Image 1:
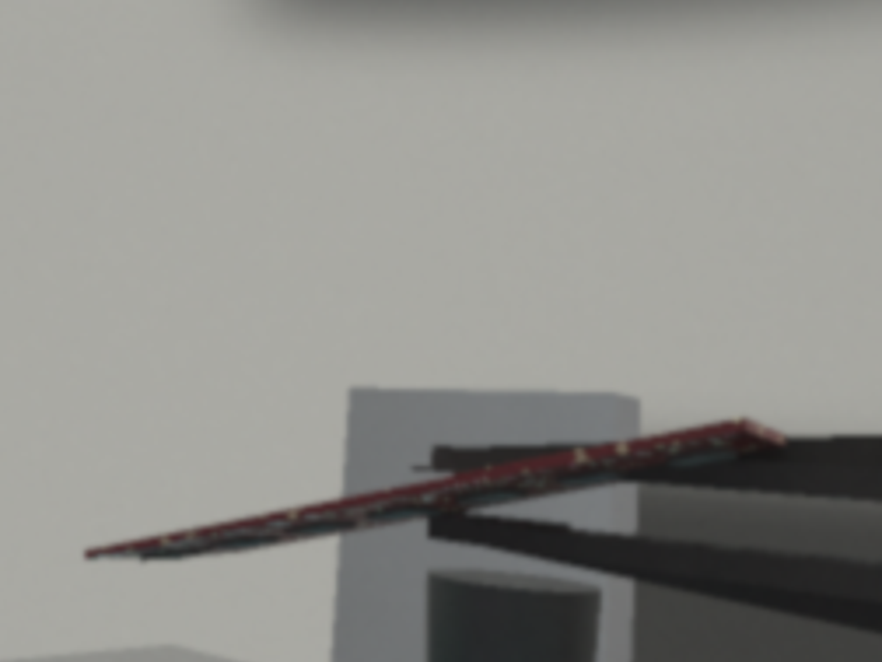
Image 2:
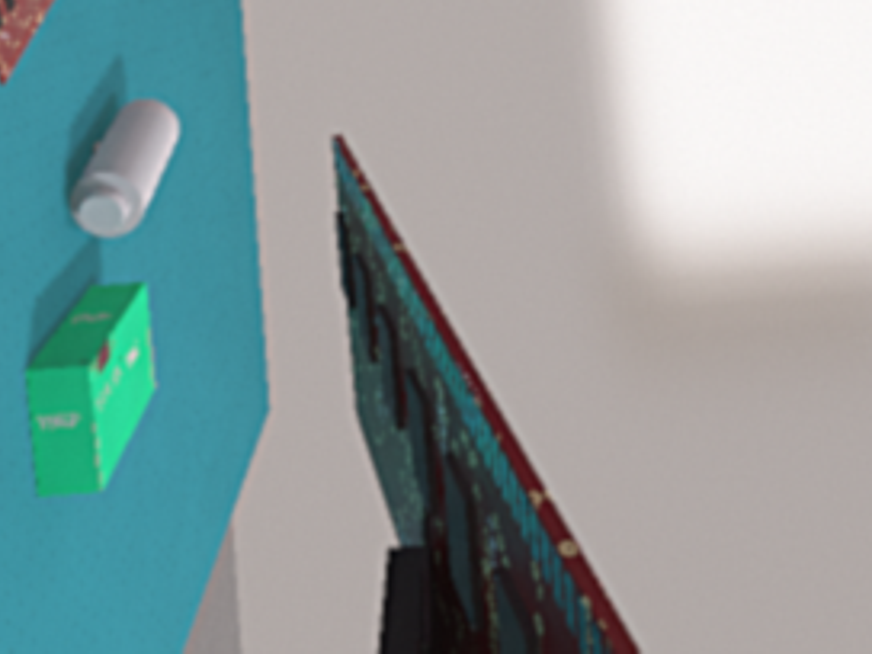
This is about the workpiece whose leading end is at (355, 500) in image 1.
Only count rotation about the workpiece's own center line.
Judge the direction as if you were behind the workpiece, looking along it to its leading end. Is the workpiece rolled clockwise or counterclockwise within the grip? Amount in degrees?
clockwise, 15.1°
